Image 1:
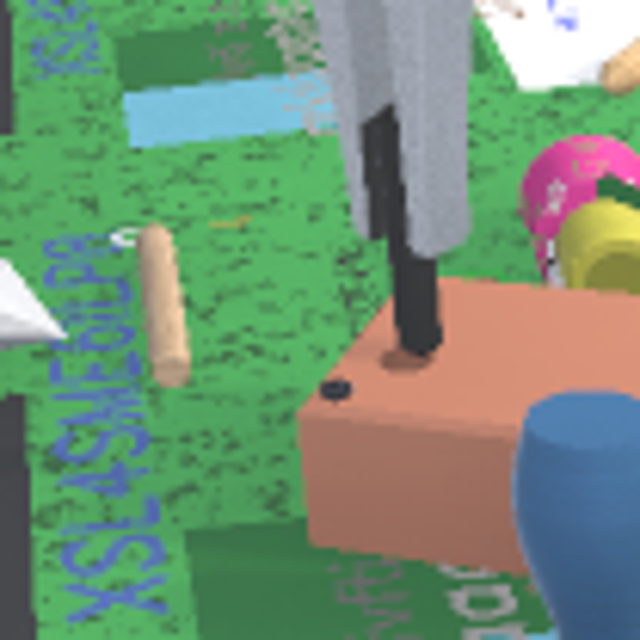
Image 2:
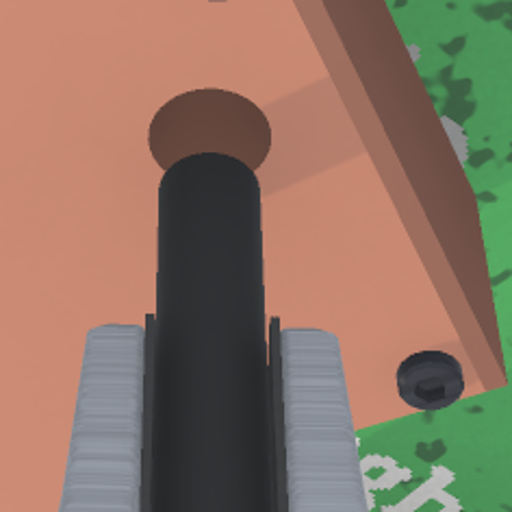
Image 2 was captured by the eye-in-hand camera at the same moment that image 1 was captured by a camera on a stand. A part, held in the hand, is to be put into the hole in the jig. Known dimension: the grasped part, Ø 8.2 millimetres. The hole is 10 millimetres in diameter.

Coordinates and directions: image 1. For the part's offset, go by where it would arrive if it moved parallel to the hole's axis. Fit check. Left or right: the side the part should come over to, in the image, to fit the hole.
Left
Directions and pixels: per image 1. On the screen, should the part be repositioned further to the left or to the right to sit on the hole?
It should be repositioned further to the left.
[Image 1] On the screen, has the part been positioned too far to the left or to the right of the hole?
It has been positioned too far to the right.
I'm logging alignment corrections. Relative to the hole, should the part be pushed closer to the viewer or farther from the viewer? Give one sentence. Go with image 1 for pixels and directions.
It should be pushed closer to the viewer.
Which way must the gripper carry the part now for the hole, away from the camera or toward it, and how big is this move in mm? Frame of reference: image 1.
Toward the camera, 3 mm.
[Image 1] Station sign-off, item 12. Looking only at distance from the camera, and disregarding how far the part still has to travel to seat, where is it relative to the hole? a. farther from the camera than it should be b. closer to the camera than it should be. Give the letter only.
a
